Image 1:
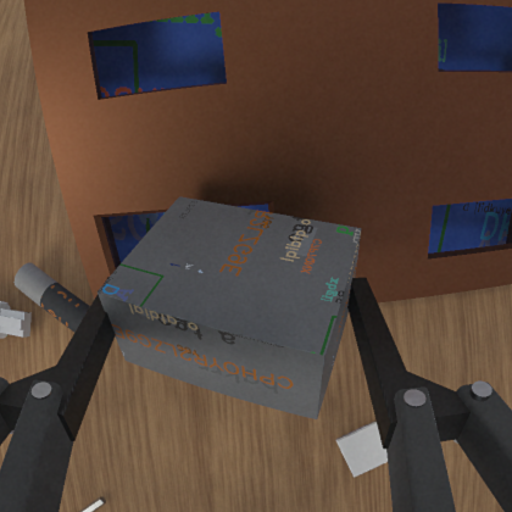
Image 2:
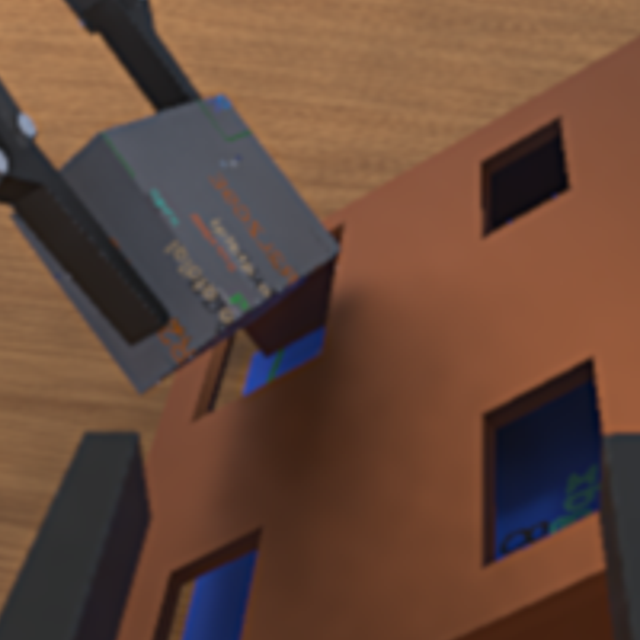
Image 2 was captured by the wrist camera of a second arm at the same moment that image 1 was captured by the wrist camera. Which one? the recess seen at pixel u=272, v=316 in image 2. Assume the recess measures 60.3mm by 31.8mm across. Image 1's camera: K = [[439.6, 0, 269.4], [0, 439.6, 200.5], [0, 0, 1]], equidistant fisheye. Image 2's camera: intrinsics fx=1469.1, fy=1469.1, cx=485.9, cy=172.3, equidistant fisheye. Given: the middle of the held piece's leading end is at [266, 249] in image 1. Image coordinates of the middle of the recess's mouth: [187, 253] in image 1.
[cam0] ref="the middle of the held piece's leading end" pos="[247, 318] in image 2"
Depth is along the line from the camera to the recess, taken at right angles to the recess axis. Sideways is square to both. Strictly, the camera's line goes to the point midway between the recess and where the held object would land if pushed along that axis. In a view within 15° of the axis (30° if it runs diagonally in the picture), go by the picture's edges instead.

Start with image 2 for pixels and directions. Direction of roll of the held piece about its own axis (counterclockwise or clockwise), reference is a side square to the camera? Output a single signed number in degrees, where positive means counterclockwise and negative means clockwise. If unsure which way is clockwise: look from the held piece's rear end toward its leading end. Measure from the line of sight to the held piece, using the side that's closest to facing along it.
-29

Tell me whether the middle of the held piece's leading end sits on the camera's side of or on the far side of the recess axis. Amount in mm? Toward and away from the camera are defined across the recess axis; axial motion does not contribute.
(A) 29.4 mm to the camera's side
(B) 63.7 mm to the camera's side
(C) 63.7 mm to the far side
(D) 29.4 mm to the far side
A

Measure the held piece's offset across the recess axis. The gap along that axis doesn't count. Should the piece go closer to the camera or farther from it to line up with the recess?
Farther

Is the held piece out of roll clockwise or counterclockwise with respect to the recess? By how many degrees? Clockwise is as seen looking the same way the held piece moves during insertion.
clockwise, 5°

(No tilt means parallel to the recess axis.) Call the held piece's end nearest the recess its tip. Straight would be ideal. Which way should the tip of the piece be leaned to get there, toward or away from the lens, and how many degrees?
Away from the lens, 22°

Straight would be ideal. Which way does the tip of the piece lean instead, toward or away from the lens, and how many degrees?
Toward the lens, 22°
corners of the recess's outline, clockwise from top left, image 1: [99, 219], [268, 206], [275, 284], [120, 292]
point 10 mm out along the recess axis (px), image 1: [183, 268]
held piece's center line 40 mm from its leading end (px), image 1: [215, 345]
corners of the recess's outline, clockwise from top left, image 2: [237, 287], [338, 228], [314, 352], [198, 415]
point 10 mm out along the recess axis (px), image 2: [247, 284]
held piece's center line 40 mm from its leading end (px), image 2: [136, 170]
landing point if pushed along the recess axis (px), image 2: [284, 365]
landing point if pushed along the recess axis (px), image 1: [266, 228]
